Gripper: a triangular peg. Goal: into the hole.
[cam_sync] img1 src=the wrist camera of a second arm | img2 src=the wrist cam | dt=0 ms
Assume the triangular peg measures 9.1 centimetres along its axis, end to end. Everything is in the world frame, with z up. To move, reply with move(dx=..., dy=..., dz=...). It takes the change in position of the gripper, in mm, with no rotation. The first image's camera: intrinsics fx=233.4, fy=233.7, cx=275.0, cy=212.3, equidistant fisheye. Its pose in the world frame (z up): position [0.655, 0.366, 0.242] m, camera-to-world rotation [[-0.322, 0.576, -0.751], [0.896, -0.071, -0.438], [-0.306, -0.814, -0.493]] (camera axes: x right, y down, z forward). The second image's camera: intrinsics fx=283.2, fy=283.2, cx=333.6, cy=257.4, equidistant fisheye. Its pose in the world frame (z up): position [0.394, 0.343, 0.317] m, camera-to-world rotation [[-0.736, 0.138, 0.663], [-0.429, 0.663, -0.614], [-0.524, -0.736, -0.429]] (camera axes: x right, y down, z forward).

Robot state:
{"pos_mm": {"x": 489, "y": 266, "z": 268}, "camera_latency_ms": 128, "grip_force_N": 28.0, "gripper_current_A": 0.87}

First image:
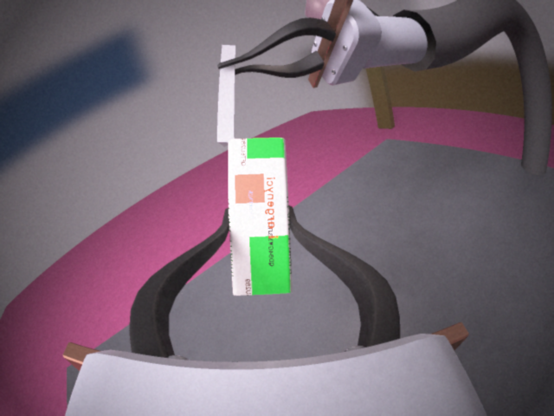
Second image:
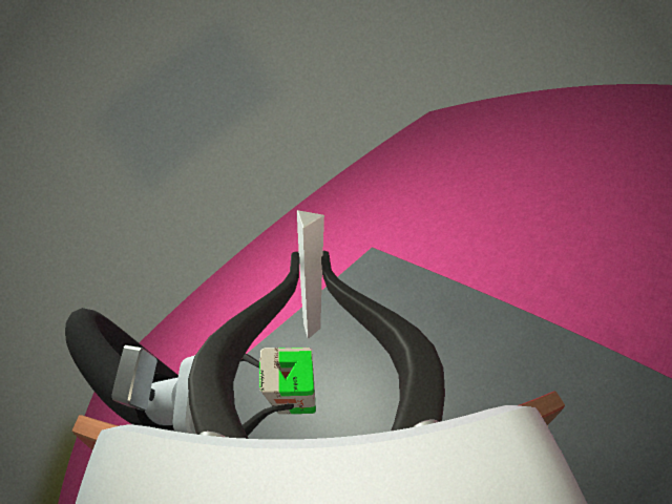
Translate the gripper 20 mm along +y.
move(dx=0, dy=20, dz=0)

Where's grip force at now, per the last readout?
28.0 N
